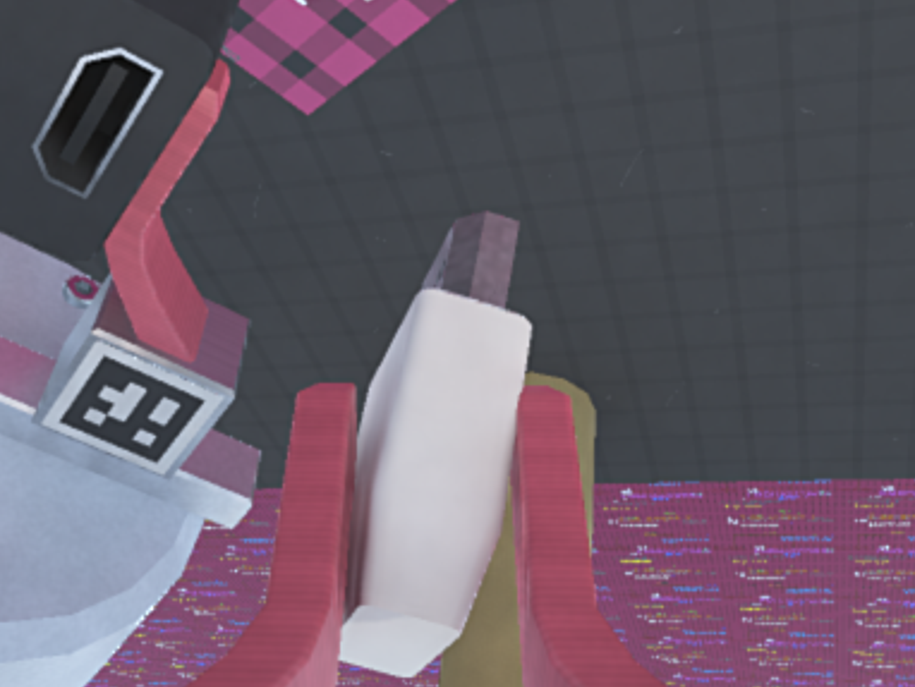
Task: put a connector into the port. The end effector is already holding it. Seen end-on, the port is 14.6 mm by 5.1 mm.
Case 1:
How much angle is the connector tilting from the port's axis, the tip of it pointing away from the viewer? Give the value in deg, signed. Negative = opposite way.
-17
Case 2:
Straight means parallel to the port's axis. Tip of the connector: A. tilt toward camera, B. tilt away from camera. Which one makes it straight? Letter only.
B
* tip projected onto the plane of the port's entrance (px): (465, 205)
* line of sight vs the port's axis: 37°
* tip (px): (465, 258)
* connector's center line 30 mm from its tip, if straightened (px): (466, 582)
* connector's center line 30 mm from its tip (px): (389, 633)
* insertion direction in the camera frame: [0.02, -0.58, 0.81]
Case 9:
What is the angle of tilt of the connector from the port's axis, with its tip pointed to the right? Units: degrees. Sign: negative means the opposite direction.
5
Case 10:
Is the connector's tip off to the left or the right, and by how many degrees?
The right, 5°
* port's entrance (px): (90, 120)
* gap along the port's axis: 7.1 mm
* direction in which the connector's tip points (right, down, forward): [0.18, -0.76, 0.62]
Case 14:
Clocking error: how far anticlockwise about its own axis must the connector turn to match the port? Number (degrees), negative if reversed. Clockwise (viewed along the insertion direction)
-17
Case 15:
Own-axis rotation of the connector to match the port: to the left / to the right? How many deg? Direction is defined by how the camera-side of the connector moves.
right, 17°
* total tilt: 17°
